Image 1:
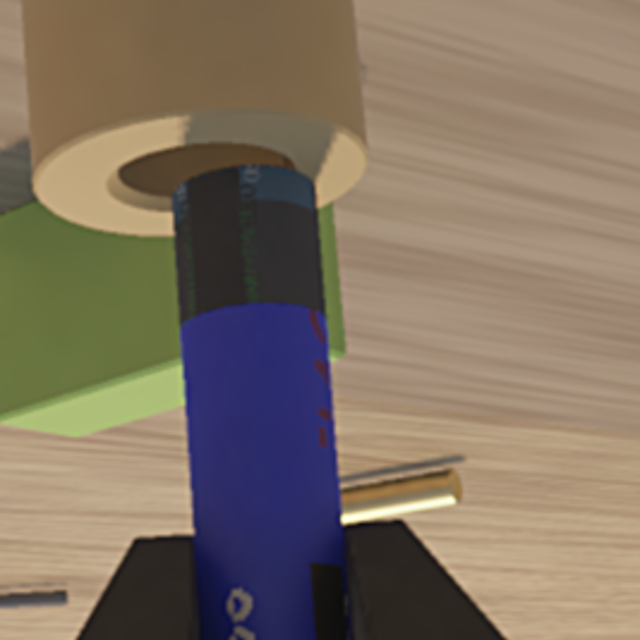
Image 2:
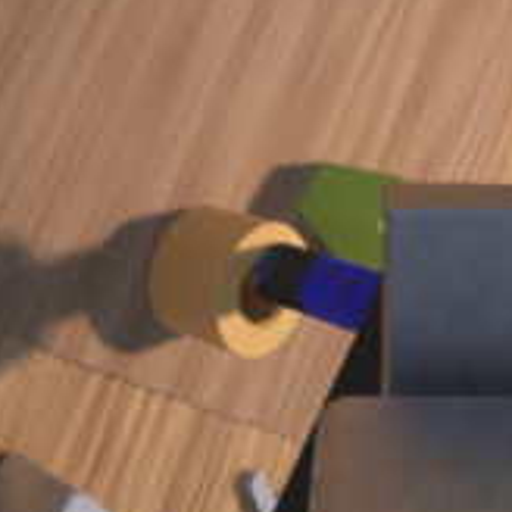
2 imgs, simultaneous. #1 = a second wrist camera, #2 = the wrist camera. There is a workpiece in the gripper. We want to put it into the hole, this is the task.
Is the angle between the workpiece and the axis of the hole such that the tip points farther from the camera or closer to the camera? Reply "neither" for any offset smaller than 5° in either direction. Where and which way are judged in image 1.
neither

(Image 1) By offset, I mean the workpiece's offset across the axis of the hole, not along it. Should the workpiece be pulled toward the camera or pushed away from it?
pulled

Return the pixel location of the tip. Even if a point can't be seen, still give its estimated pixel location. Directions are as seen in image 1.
(243, 191)

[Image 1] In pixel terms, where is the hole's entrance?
(201, 179)

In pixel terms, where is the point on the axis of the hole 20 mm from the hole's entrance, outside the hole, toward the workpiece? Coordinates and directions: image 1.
(217, 379)

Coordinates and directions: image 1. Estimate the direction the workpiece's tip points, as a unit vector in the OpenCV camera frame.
[-0.06, -0.98, 0.19]

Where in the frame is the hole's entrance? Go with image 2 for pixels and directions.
(265, 291)

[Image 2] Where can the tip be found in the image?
(275, 271)

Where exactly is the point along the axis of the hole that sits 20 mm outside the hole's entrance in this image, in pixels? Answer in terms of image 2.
(333, 313)

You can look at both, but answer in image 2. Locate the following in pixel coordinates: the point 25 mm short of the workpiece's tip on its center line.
(359, 299)

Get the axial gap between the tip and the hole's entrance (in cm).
0.03 cm

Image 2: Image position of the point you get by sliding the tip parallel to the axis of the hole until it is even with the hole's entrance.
(274, 271)

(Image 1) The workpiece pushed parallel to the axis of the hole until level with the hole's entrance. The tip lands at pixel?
(243, 187)
